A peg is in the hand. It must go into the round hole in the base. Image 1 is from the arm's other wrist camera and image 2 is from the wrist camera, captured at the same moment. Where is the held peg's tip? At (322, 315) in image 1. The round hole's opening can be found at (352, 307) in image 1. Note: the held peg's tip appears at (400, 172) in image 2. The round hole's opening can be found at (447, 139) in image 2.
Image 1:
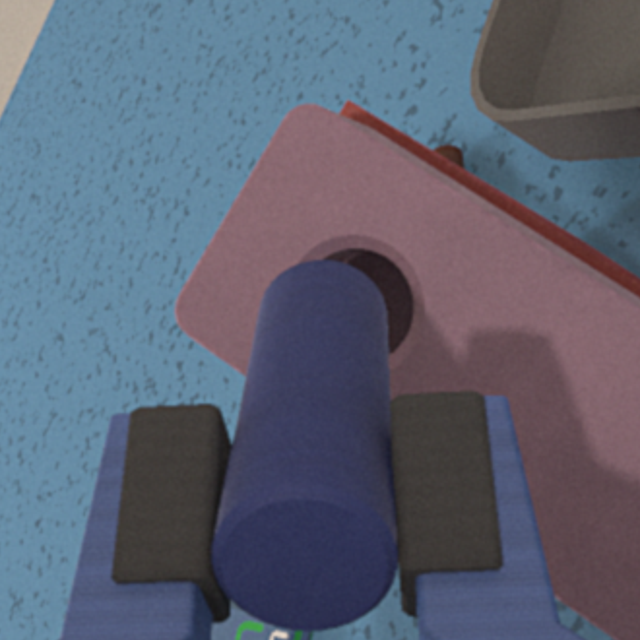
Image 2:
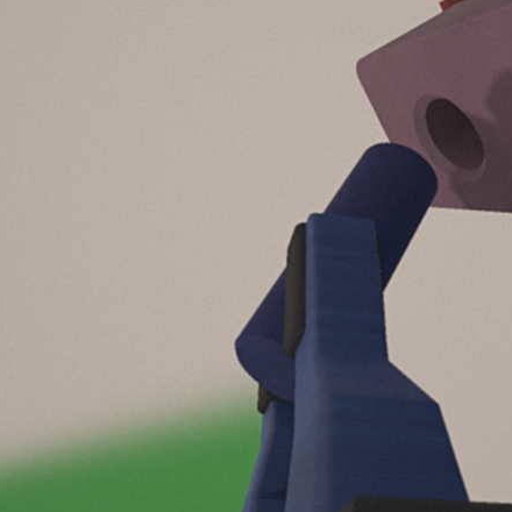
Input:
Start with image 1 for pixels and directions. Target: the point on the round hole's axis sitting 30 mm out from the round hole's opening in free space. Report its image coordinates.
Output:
(289, 324)
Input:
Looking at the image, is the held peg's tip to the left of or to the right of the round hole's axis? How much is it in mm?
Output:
0.8 mm left
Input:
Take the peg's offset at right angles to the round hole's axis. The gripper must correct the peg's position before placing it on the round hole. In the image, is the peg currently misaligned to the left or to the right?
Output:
To the left
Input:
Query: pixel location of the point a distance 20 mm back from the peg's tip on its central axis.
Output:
(316, 395)
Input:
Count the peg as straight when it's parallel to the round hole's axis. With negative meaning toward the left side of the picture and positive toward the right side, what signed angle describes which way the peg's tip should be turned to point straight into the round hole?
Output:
+12.3°
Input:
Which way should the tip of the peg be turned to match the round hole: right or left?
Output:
Right
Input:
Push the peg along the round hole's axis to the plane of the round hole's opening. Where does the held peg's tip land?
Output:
(347, 308)
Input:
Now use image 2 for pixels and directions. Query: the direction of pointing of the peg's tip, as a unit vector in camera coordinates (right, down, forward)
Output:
[0.46, -0.65, 0.60]
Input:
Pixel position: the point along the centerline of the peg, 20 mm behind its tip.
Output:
(357, 242)
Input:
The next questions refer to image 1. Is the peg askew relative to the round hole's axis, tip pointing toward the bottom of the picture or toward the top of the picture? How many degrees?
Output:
22.5° up
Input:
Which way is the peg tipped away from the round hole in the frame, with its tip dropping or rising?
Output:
rising
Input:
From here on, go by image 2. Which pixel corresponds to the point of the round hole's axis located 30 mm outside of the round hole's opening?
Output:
(332, 215)
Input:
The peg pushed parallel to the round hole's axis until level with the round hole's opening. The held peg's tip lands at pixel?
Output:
(446, 141)
